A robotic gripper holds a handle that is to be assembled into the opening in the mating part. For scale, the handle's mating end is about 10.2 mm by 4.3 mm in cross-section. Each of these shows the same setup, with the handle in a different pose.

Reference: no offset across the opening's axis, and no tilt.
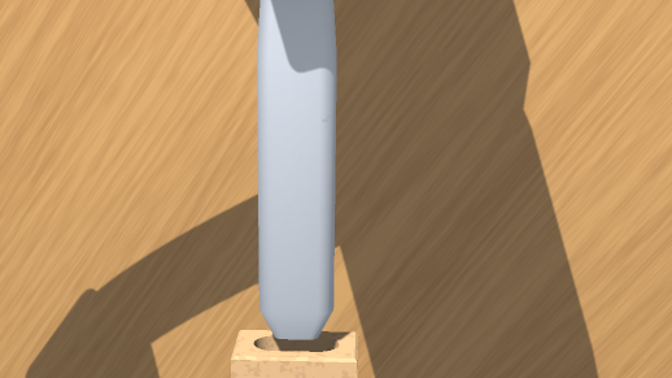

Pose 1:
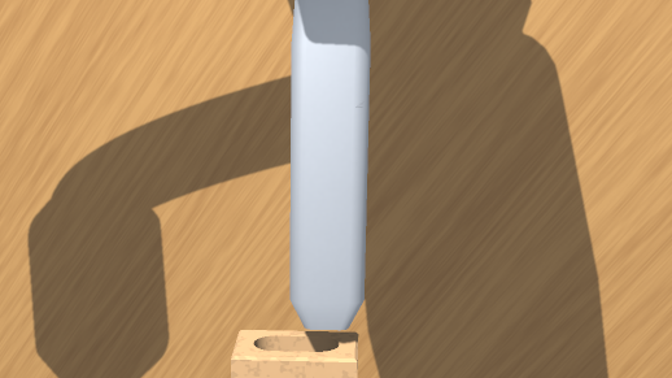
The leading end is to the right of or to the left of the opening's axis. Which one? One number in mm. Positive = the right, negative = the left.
4
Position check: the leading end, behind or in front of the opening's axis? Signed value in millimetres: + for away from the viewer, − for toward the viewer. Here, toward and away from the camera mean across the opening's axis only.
0
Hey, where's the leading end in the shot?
[326, 327]
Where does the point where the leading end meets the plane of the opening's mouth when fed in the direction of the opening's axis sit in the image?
[326, 343]
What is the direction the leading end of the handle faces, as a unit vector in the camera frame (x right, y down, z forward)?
[-0.01, 0.96, 0.28]

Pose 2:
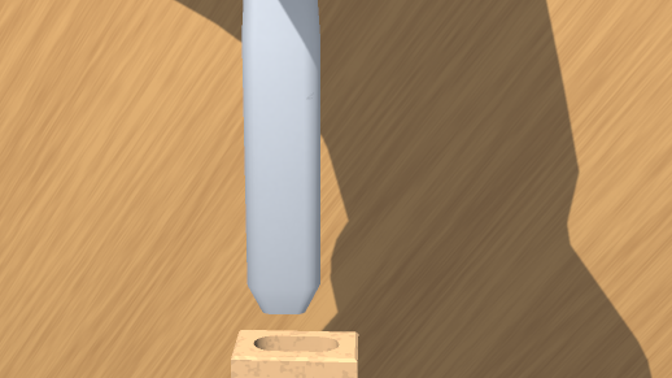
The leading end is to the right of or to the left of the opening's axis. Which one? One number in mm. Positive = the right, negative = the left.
-2
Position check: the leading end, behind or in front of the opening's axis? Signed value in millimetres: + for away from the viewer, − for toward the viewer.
4
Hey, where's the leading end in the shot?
[284, 311]
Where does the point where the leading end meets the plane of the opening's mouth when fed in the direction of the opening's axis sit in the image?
[284, 332]
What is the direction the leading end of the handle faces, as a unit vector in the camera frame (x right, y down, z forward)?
[0.01, 0.94, 0.35]

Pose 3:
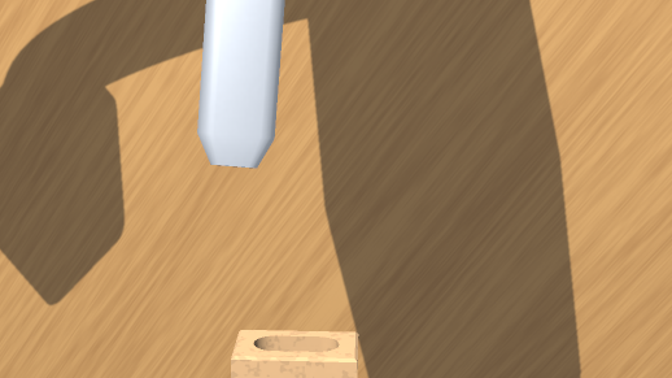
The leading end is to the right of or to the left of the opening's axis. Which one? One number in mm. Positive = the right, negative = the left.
-8
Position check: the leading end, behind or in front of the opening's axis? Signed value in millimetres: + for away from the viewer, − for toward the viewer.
1
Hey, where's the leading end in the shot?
[233, 166]
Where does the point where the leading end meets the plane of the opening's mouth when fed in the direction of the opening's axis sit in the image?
[236, 342]
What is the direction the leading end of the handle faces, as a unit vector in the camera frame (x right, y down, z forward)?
[-0.08, 0.99, 0.12]

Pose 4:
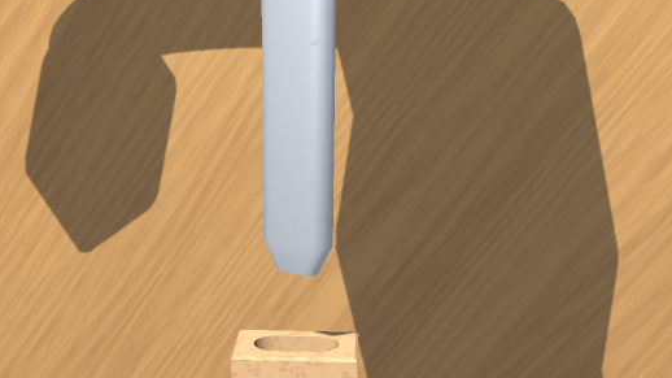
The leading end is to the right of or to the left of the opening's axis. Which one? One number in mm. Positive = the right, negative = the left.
0
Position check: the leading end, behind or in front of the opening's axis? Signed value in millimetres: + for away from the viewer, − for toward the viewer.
-2
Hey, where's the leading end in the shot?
[297, 271]
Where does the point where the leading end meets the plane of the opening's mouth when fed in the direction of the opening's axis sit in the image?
[297, 348]
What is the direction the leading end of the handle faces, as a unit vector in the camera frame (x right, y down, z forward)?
[0.00, 0.94, 0.34]
